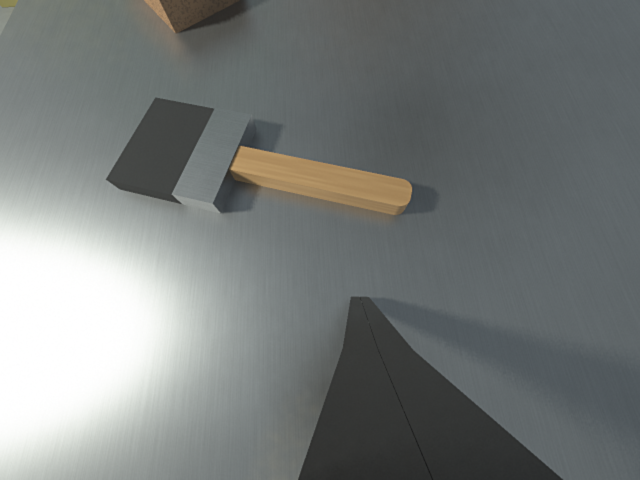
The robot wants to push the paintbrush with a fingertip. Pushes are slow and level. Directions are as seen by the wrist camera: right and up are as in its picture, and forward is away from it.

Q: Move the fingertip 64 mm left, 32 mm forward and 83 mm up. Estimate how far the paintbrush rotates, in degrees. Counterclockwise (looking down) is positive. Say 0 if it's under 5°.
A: 12
